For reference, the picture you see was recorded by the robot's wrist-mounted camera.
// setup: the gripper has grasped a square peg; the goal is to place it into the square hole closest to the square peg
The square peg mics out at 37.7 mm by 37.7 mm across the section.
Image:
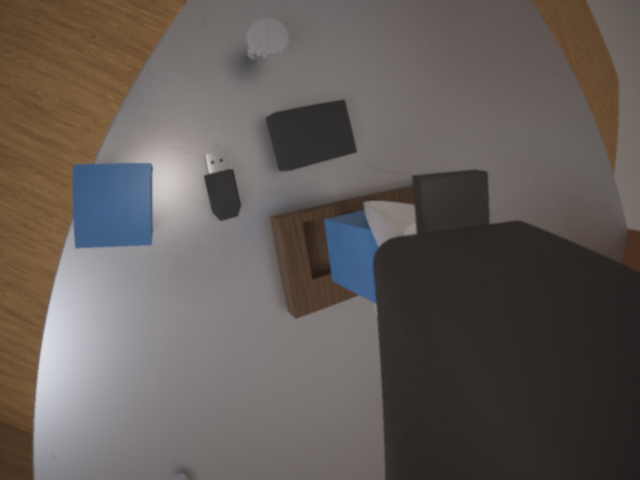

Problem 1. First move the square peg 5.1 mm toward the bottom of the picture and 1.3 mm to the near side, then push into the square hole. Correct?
Yes. It's already straight, so go ahead.
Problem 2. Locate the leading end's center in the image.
(355, 243)
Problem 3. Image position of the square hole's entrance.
(333, 244)
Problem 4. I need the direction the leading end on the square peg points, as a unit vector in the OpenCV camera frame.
[-0.46, -0.16, 0.87]
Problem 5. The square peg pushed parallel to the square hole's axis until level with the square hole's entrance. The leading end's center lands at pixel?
(337, 237)
